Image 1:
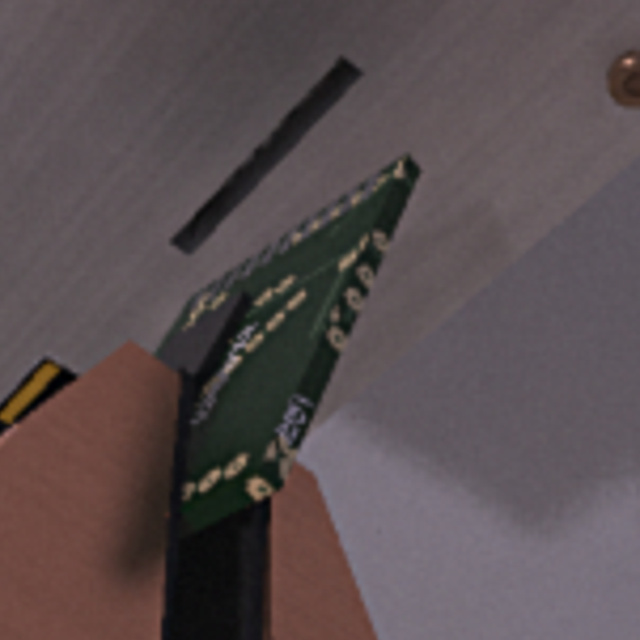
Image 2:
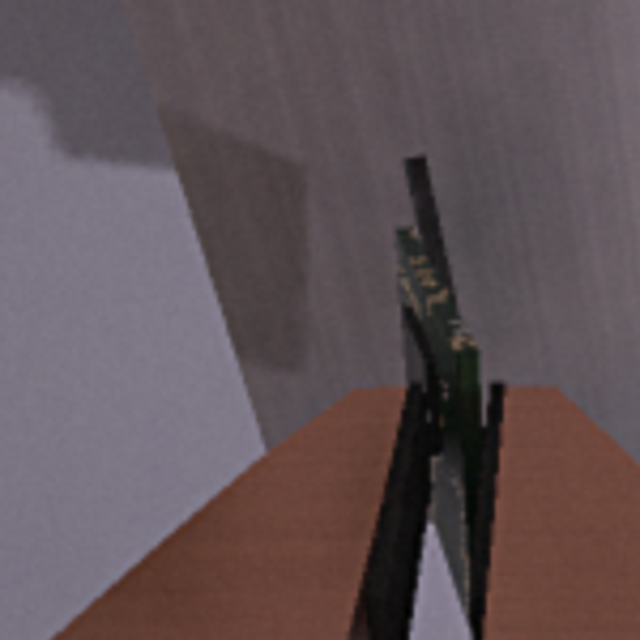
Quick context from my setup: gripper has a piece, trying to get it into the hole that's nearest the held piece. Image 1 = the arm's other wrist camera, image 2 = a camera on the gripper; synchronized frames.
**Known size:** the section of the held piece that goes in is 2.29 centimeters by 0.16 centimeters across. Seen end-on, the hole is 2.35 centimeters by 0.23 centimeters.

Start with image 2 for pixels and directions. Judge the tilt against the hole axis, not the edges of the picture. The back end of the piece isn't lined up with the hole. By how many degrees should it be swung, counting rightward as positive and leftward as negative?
-10°
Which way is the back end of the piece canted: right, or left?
It's canted right.
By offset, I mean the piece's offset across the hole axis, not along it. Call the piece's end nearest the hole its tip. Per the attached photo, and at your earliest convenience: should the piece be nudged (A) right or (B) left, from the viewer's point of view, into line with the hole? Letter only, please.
A
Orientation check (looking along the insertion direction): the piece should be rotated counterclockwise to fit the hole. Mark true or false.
True
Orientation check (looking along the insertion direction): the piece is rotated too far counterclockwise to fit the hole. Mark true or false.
False
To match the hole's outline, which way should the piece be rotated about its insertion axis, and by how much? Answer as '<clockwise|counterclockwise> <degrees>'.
counterclockwise 8
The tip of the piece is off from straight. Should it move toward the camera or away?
toward
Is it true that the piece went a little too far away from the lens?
Yes
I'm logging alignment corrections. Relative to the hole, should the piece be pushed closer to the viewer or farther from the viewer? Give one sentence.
It should be pushed closer to the viewer.
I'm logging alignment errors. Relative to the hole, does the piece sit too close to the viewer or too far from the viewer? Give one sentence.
It sits too far from the viewer.
